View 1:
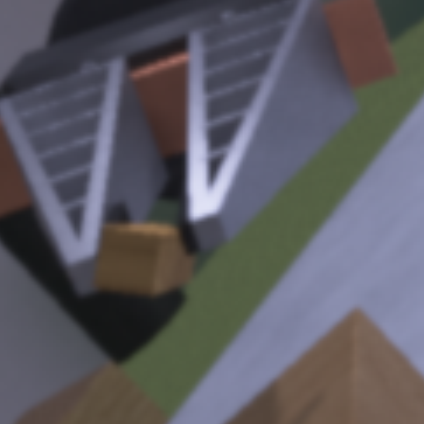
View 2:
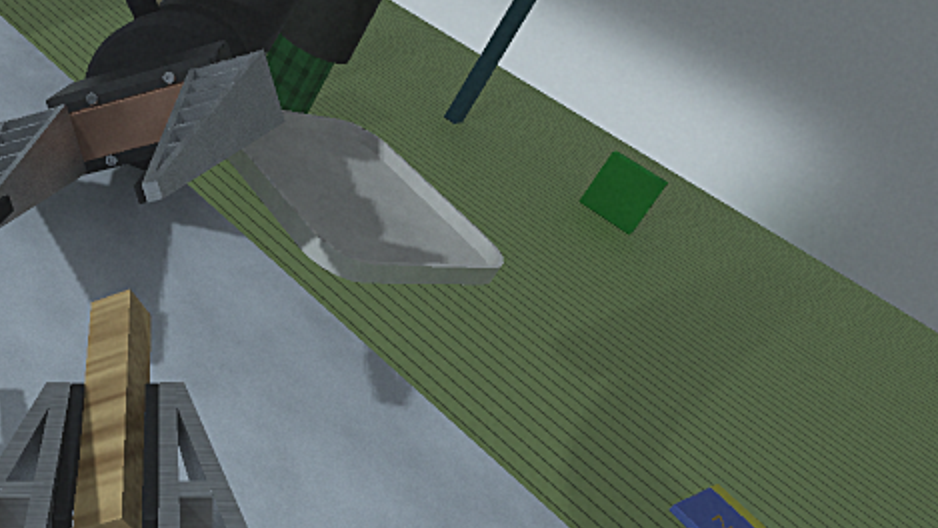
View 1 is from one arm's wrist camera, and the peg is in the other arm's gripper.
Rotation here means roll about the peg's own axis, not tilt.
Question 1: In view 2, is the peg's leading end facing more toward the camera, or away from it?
Away
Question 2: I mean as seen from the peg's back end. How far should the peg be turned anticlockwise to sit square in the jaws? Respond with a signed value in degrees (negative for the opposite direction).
-27
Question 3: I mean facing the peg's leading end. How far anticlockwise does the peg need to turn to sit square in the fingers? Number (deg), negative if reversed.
27
